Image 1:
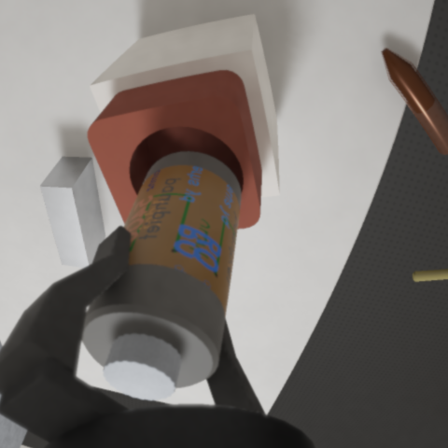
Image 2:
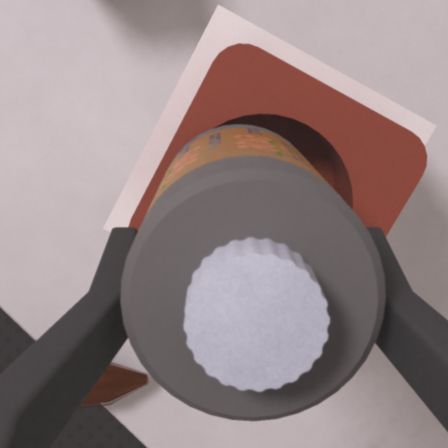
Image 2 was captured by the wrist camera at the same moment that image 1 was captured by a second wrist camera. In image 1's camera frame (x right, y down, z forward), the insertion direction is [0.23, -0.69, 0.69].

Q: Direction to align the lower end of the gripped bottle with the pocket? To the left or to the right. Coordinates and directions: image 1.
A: left

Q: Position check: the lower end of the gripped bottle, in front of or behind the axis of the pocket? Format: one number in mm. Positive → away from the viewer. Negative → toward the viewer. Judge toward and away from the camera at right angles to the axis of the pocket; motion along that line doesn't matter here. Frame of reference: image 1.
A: 6.0

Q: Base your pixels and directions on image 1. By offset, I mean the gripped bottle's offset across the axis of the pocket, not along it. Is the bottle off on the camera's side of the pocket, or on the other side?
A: the other side

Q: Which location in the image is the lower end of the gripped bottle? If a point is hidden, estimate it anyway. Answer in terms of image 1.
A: [192, 192]

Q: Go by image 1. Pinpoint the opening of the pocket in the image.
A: [185, 179]

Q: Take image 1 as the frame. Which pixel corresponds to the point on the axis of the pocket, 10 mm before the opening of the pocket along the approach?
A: [182, 189]

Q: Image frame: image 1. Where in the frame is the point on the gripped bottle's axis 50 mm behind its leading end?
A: [175, 252]

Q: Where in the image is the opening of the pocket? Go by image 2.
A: [262, 205]

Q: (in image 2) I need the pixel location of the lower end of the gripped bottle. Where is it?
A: [238, 201]

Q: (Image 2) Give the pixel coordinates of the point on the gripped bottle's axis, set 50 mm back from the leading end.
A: [243, 235]

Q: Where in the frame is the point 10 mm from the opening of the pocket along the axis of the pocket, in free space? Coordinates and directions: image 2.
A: [263, 211]

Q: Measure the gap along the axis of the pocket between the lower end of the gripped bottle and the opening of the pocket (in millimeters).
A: 2.0 mm

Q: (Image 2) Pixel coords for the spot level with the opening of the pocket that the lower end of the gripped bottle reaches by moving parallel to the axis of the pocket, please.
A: [238, 200]

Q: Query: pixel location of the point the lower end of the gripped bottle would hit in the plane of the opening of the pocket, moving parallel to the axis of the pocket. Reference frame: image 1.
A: [193, 190]
